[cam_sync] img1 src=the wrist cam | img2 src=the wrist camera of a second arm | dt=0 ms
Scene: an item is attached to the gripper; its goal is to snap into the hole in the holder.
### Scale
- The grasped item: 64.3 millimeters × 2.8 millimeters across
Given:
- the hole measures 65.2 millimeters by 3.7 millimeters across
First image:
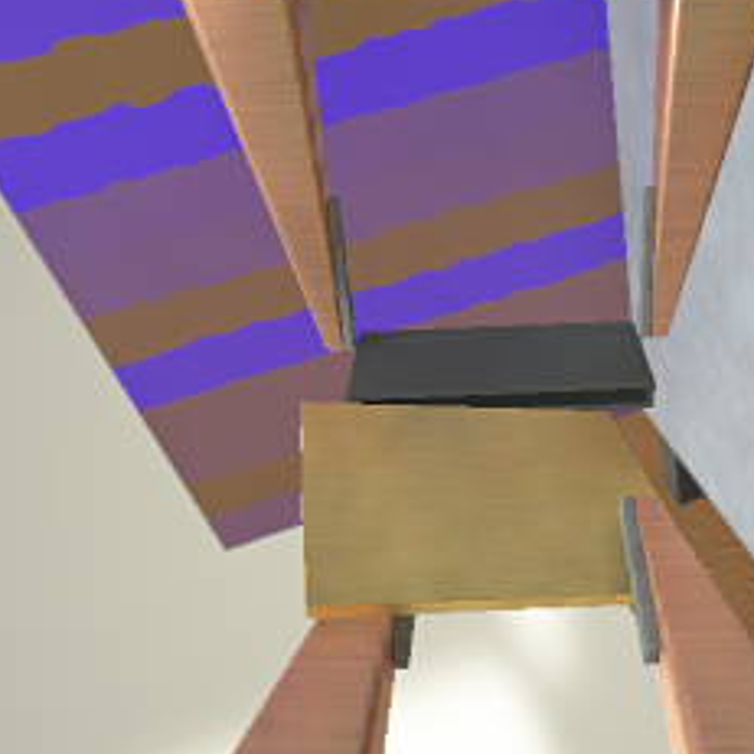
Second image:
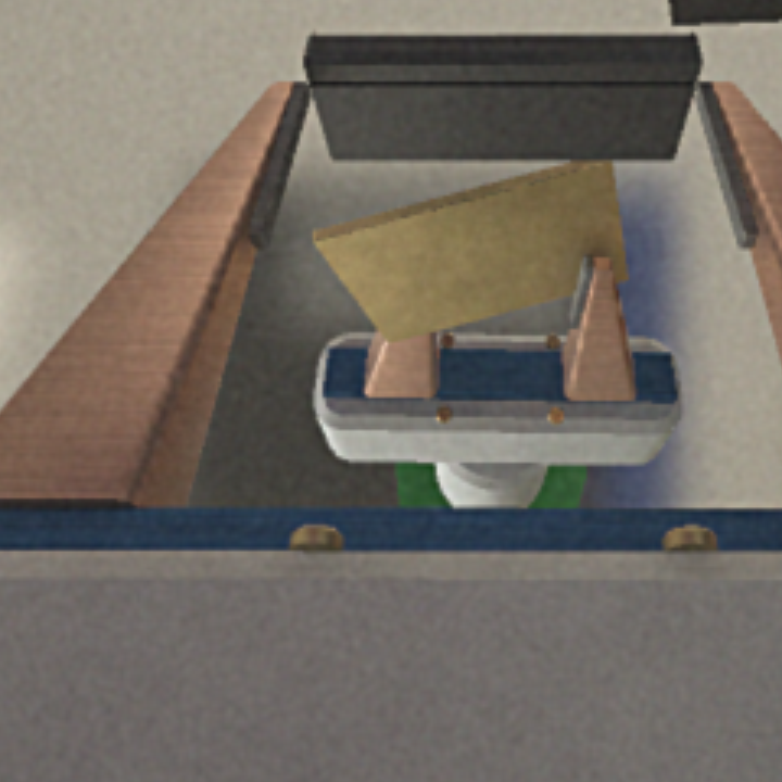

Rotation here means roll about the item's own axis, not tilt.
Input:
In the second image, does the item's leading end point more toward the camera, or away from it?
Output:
Toward
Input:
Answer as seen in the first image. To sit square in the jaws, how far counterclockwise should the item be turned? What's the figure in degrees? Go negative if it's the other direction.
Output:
11
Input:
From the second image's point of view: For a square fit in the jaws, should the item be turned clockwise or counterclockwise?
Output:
Clockwise
